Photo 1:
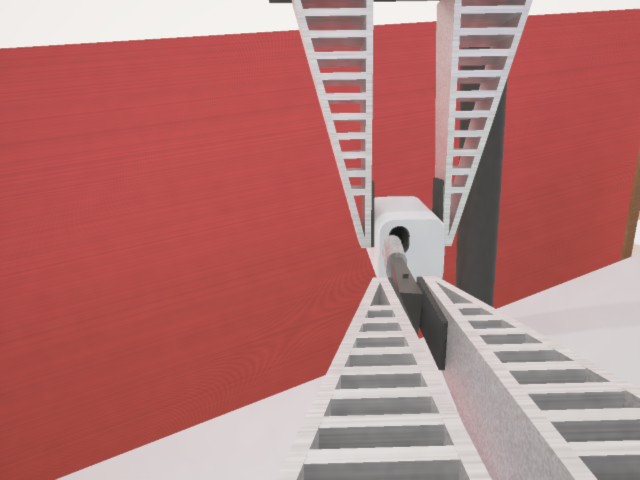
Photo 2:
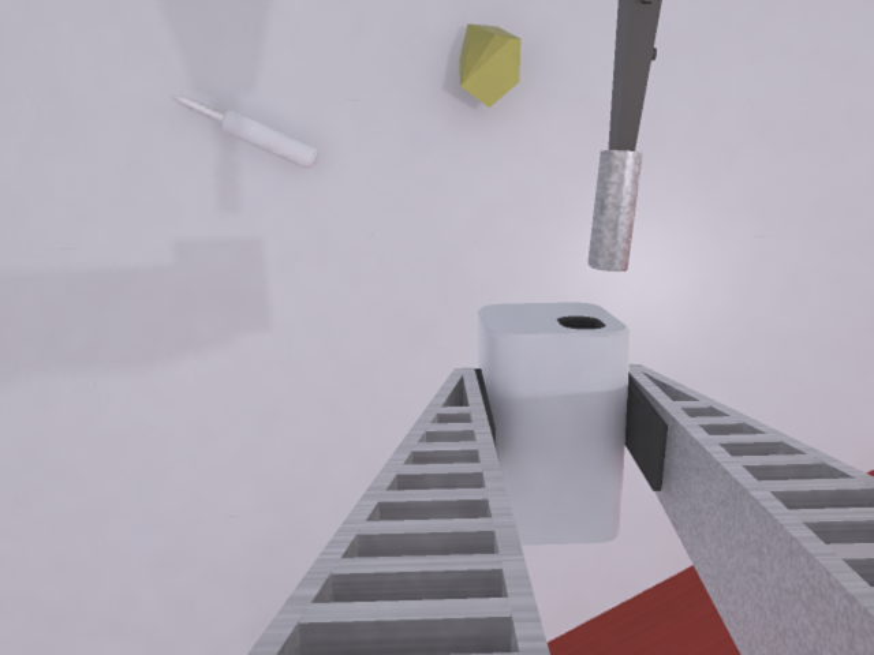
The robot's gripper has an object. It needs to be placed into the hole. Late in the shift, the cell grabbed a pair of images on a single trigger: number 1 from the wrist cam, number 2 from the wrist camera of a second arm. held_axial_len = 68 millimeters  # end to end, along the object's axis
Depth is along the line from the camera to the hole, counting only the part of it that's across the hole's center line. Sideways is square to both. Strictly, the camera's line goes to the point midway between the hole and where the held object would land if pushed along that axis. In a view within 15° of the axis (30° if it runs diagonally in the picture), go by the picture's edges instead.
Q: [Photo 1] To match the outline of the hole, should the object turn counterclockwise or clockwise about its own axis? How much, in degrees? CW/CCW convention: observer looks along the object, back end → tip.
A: 4° counterclockwise

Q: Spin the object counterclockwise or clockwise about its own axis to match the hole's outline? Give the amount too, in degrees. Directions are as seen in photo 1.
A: 4° counterclockwise
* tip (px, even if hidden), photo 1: (391, 248)
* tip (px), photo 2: (607, 267)

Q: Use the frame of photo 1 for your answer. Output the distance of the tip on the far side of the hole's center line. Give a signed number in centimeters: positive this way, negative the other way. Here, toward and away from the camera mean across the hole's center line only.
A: -0.3
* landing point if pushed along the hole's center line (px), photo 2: (604, 322)

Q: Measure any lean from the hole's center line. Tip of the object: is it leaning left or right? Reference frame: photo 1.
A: Right.
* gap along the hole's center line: 1.2 cm
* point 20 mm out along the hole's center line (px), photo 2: (583, 232)

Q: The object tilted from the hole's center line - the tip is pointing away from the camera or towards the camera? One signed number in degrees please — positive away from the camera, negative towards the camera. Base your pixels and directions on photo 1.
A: 2

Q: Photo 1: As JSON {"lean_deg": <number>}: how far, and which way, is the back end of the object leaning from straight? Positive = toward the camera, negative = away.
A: {"lean_deg": 2}
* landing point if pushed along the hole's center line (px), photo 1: (387, 240)
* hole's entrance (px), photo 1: (399, 240)
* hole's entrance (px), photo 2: (580, 322)
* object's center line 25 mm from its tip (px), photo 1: (396, 267)

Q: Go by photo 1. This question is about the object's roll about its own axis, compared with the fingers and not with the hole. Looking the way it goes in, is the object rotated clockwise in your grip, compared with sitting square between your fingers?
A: Yes

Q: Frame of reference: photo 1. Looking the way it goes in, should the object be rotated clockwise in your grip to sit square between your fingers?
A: No
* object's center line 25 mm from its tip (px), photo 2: (621, 150)
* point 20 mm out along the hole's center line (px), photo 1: (407, 254)
